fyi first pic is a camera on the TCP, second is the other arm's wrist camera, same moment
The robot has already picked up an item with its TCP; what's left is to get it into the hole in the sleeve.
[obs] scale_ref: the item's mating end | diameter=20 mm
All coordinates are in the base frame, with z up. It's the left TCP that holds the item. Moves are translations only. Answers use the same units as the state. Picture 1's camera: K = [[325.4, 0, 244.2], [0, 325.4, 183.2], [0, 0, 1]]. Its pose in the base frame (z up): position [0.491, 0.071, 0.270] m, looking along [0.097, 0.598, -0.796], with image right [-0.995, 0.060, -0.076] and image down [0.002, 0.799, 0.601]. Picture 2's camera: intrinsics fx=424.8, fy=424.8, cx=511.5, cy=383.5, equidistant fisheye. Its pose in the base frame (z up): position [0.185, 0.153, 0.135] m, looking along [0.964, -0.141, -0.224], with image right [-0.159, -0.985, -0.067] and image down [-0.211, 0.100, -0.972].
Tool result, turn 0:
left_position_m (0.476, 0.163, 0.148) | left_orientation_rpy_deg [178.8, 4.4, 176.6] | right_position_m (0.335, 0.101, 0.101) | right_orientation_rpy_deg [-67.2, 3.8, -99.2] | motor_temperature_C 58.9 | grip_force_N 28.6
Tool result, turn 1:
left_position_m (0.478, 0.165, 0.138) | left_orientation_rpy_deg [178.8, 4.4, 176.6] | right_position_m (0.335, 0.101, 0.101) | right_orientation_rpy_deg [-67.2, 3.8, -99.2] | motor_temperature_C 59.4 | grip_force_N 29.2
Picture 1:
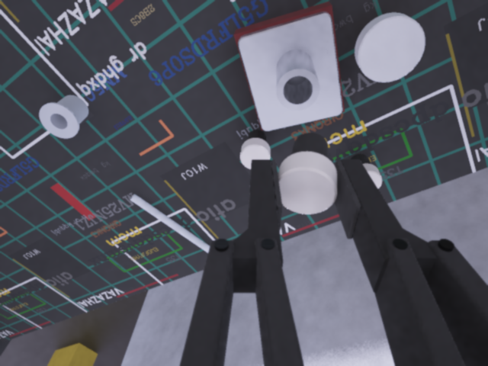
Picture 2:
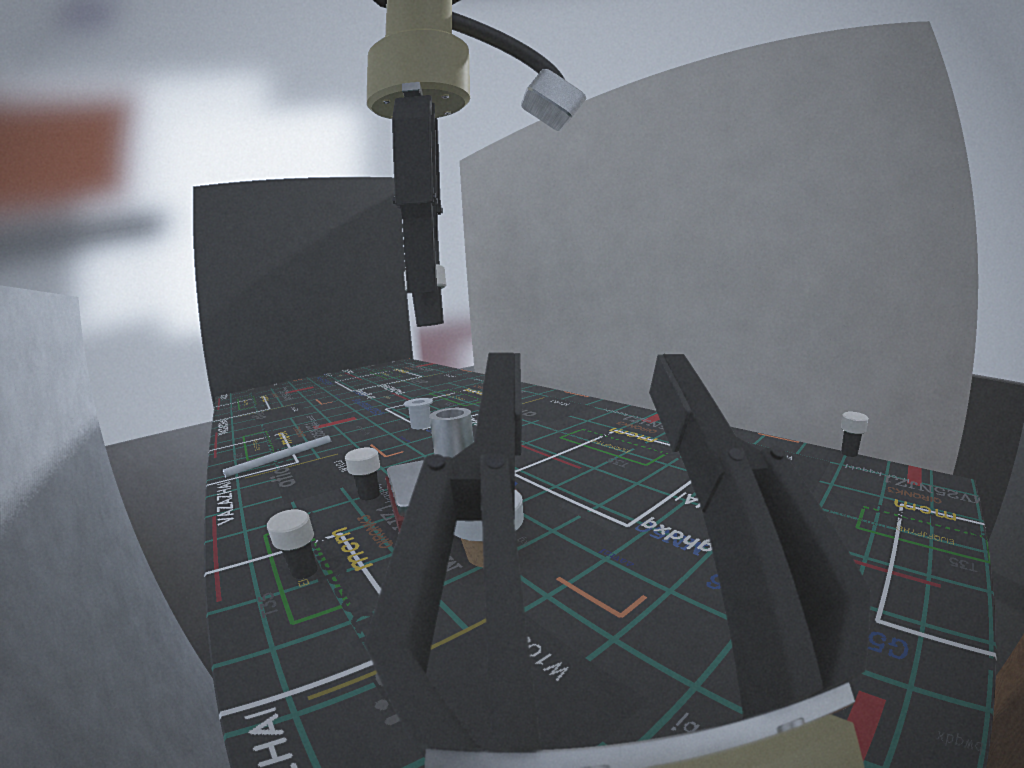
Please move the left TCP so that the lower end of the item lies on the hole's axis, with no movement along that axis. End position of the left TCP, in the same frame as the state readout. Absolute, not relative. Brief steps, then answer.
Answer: Now at (0.478, 0.165, 0.138)
Move by (0.004, -0.007, 0.000)
x: 0.478 + 0.004 = 0.482
y: 0.165 - 0.007 = 0.158
z: 0.138 + 0.000 = 0.138
Answer: (0.482, 0.158, 0.138)
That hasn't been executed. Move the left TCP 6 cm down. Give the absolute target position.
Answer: (0.478, 0.165, 0.078)
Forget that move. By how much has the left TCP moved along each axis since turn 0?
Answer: (0.002, 0.002, -0.010)
